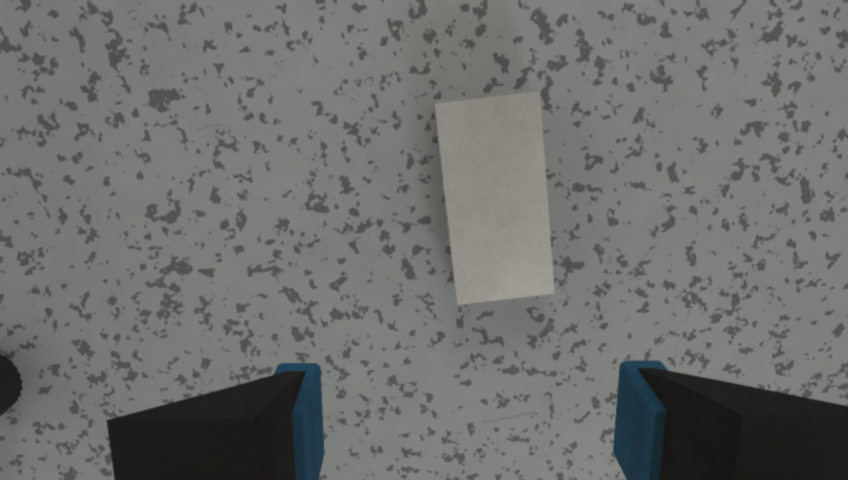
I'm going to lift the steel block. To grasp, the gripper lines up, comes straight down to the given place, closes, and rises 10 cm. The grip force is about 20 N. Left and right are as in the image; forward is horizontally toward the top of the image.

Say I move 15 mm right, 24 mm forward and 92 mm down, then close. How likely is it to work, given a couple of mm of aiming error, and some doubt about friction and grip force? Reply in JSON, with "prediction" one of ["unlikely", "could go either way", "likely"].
{"prediction": "likely"}
